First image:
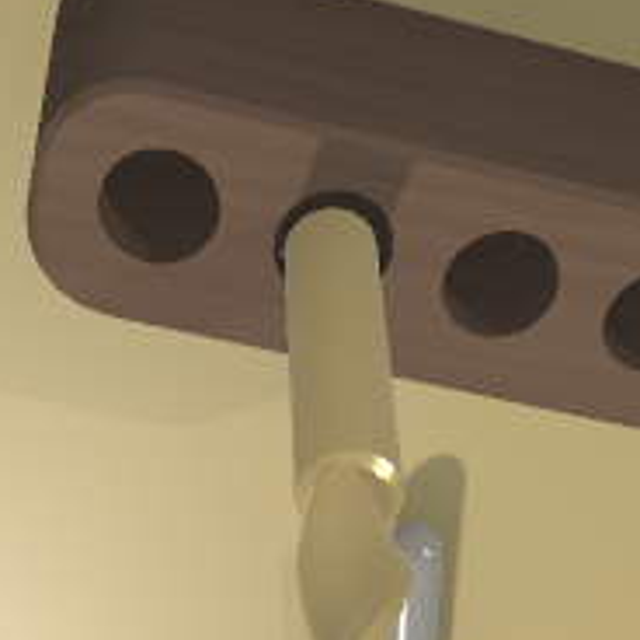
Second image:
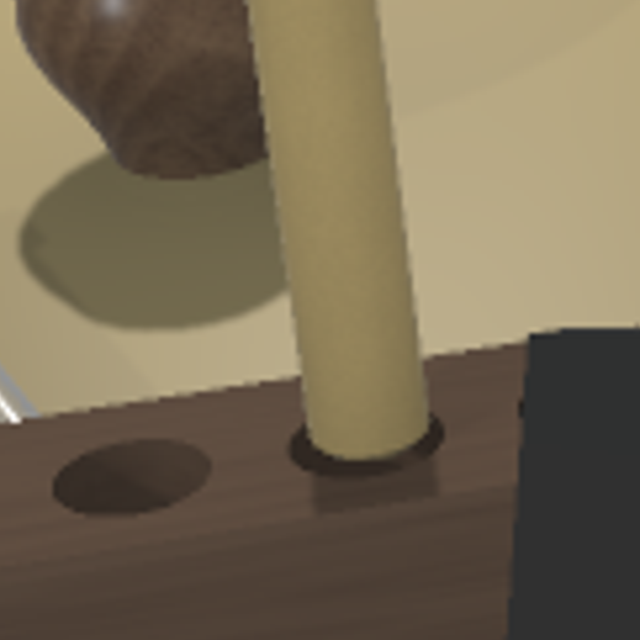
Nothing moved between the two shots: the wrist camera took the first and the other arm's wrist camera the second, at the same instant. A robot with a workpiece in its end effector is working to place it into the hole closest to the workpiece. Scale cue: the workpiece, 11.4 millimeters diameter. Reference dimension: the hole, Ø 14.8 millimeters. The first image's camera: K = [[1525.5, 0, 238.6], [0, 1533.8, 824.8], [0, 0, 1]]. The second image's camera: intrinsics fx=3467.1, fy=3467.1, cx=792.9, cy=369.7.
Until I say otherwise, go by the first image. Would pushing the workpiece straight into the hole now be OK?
Yes. It's lined up and straight, so slide it straight in.
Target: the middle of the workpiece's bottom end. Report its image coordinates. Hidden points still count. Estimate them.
(330, 247)
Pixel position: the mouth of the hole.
(333, 247)
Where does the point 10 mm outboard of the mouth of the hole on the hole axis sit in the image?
(337, 293)
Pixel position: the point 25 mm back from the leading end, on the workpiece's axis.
(339, 367)
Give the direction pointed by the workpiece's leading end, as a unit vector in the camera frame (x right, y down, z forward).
[0.00, -0.78, 0.63]
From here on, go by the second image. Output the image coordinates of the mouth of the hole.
(366, 440)
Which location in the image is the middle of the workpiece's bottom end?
(371, 438)
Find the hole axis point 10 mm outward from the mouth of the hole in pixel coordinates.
(353, 345)
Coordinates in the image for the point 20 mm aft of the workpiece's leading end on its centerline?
(345, 246)
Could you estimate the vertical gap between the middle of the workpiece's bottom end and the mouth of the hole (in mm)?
0
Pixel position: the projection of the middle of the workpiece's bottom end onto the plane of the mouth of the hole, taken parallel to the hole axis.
(371, 439)
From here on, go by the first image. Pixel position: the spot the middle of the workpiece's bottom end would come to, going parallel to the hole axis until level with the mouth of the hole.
(329, 246)
